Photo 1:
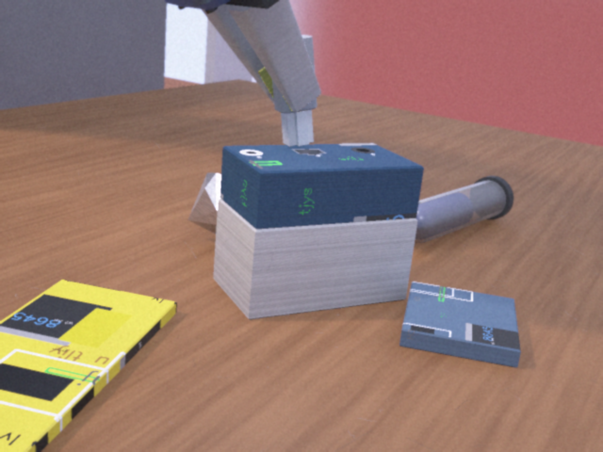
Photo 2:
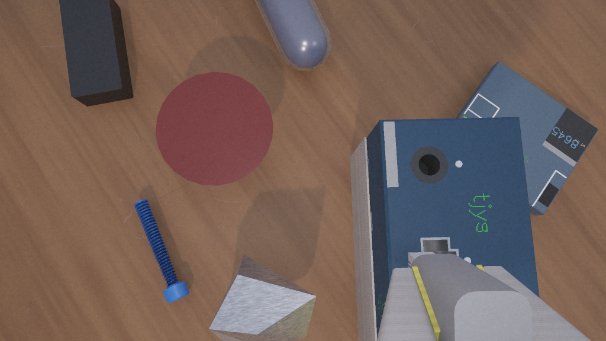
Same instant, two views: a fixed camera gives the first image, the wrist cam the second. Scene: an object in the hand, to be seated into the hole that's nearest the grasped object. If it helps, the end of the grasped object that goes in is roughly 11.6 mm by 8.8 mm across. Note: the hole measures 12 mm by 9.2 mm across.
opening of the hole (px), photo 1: (309, 151)
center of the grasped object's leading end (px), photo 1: (298, 143)
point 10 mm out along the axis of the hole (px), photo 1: (311, 128)
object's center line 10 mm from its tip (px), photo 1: (296, 120)
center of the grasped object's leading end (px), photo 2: (420, 273)
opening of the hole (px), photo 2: (436, 261)
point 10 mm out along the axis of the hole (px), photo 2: (450, 263)
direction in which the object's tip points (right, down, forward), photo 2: [0.01, 0.00, 1.00]
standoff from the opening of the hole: 2.5 mm
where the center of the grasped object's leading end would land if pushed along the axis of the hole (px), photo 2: (417, 272)
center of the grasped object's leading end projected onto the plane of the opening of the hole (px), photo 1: (297, 148)

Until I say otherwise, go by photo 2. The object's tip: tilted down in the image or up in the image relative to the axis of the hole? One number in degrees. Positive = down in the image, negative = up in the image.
-10

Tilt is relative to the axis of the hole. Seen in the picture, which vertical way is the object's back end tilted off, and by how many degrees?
Down, 10°

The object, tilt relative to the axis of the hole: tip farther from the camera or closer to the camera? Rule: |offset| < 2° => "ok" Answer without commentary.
ok

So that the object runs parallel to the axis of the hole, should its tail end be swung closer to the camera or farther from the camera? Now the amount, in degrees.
0°

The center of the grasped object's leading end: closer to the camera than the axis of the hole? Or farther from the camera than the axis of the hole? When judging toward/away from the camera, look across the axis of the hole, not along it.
closer

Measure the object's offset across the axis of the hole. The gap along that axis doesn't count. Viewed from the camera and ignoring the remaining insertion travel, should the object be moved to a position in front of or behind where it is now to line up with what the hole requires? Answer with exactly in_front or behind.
behind
